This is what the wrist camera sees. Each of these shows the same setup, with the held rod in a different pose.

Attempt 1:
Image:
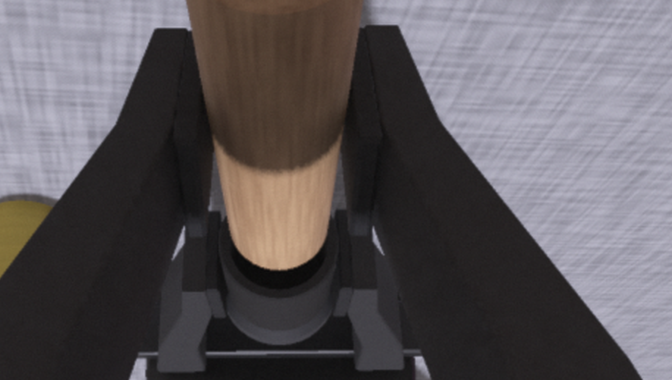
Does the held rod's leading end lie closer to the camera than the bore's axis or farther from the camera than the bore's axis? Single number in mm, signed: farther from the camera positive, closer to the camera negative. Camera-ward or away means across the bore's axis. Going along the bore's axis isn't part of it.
0.0

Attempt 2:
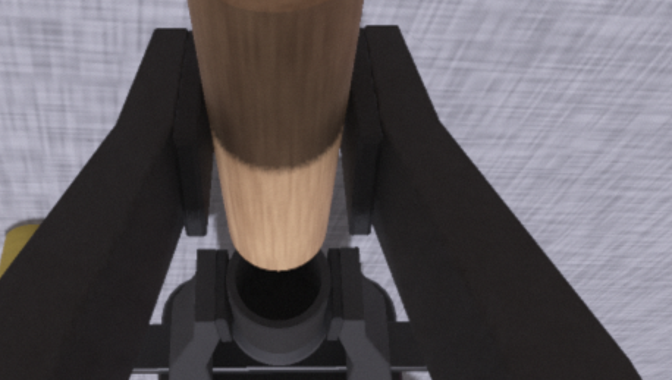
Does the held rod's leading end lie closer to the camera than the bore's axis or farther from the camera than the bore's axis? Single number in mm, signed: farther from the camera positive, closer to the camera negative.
0.0

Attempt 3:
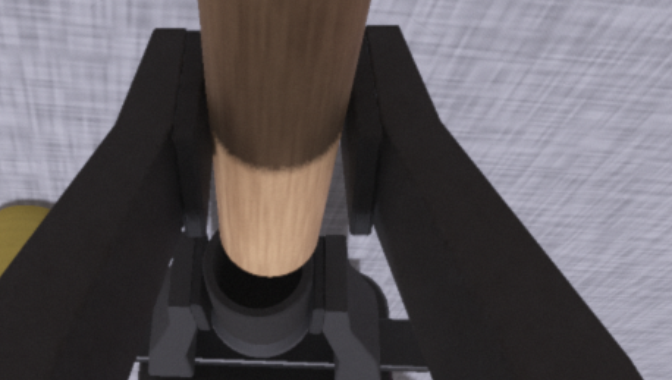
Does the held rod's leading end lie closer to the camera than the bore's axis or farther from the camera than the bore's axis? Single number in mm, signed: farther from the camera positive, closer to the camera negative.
-1.3

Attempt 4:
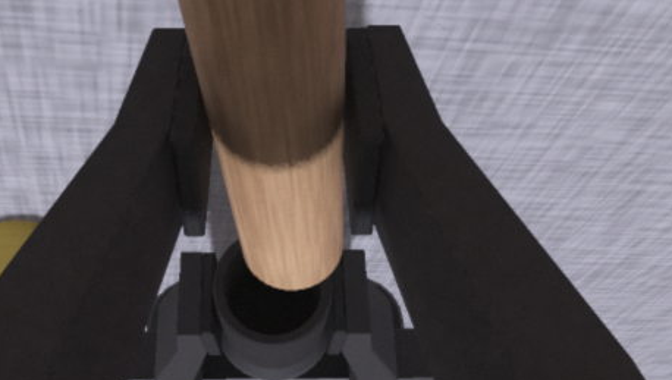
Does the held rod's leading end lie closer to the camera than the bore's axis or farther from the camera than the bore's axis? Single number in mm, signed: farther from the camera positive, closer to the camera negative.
2.9

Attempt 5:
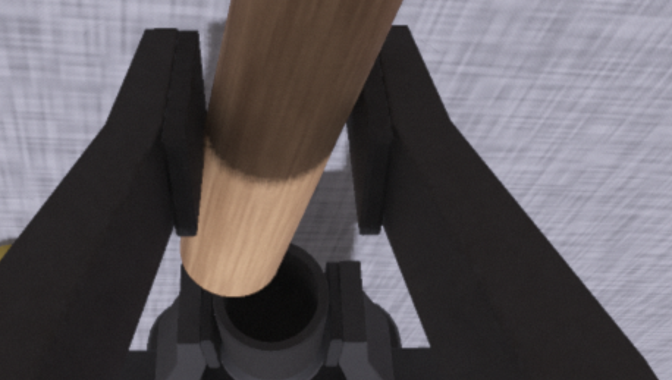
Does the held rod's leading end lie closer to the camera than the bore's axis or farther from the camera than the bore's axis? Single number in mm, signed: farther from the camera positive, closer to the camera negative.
1.5

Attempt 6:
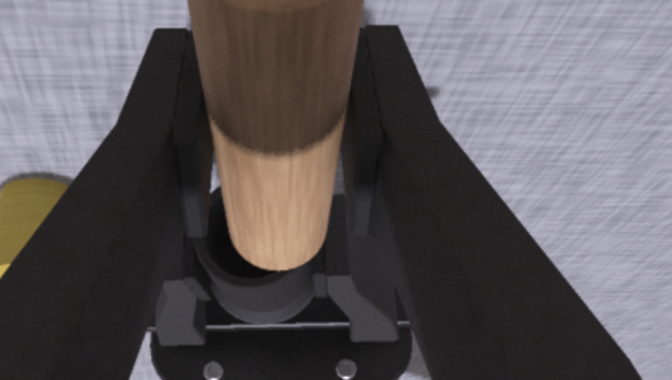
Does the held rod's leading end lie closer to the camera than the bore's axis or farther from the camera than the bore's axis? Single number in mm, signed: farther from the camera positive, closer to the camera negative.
-3.4

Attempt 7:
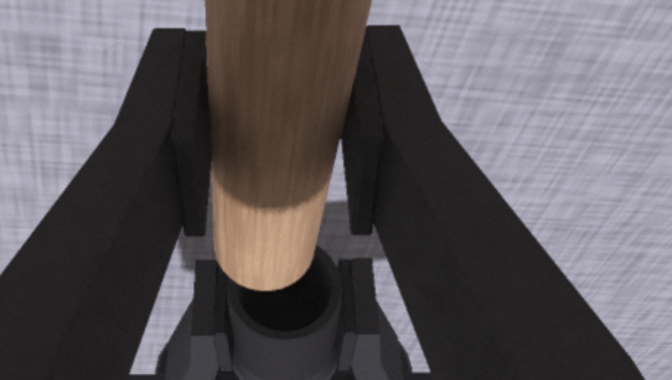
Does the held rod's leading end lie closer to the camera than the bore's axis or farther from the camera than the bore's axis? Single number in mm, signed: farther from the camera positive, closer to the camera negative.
-1.8

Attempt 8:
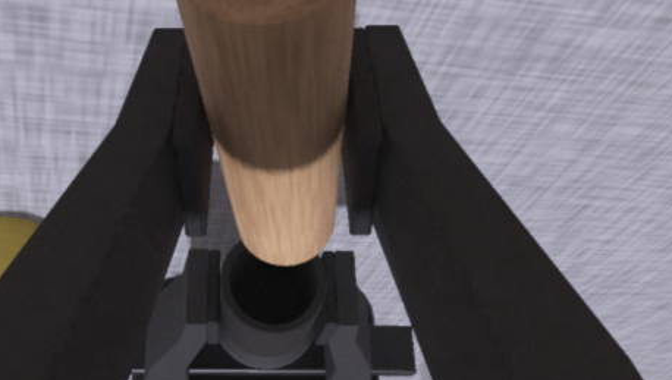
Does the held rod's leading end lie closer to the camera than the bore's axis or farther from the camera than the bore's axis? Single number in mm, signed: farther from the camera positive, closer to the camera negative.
2.4
